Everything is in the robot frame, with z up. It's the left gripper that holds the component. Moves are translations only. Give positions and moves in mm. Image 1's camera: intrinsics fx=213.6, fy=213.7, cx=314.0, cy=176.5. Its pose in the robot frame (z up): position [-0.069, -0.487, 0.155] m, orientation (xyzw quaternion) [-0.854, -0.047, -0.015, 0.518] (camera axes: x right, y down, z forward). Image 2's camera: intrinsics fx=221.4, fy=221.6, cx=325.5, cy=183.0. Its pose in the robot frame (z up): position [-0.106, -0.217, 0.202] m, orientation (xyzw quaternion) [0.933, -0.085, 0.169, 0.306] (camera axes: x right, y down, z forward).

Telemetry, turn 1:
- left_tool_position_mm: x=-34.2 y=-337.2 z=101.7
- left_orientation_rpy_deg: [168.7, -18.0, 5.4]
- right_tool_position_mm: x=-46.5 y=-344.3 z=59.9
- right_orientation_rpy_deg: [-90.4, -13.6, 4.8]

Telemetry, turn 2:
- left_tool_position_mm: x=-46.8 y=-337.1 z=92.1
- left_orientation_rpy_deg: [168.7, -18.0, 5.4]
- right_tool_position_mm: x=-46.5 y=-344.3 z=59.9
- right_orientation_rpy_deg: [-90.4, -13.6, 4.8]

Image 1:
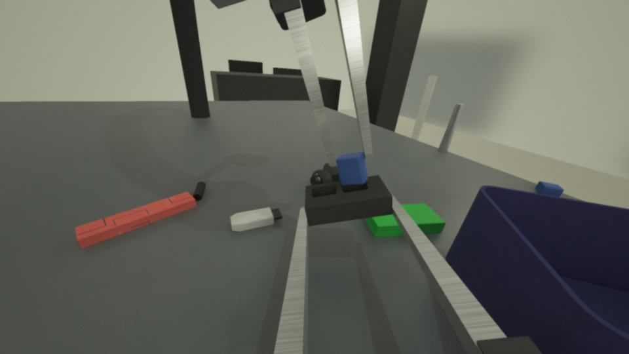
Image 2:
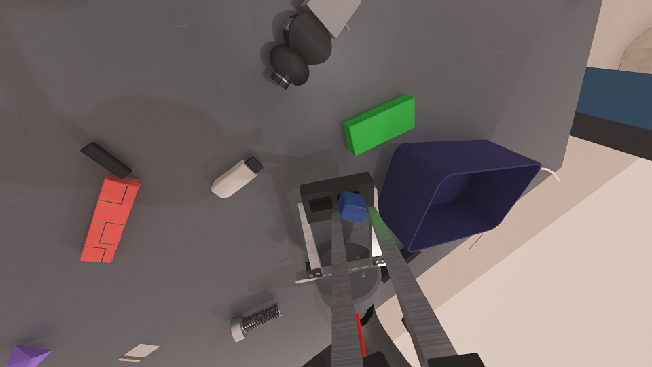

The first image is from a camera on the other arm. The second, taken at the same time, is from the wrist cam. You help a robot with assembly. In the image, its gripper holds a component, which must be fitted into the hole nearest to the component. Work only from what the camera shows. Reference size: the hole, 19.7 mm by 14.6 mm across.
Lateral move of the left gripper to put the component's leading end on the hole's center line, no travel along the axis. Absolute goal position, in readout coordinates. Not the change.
x=-47.7 y=-338.9 z=91.9
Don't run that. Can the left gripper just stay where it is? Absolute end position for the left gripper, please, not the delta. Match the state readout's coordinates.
x=-46.8 y=-337.1 z=92.1
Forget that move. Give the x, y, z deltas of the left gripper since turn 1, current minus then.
x=-12.6 y=0.1 z=-9.6
